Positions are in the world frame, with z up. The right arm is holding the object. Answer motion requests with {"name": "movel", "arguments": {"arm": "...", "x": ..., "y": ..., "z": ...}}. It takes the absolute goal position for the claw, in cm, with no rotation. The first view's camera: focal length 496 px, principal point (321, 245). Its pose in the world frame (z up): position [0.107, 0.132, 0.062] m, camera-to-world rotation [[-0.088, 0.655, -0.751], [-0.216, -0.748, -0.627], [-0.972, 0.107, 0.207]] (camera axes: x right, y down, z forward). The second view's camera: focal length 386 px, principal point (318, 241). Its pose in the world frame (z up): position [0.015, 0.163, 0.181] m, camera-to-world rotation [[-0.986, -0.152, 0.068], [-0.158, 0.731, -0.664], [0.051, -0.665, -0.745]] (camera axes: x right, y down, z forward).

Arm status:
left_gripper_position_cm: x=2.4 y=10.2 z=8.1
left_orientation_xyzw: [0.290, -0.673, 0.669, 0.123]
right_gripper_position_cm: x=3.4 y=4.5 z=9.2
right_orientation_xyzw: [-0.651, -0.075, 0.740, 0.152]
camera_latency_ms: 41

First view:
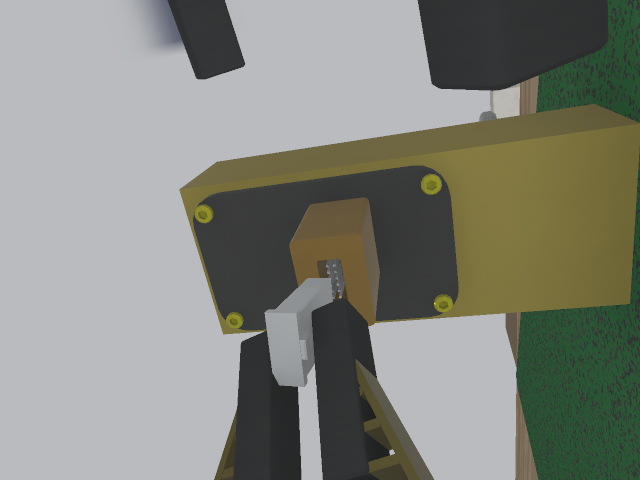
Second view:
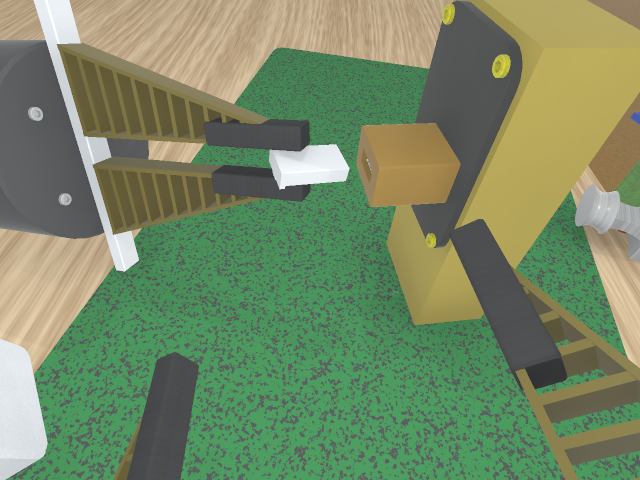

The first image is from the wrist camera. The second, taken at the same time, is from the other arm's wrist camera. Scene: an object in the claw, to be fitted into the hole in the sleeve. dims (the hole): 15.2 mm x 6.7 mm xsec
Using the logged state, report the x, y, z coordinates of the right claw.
x=3.4 y=4.5 z=9.2
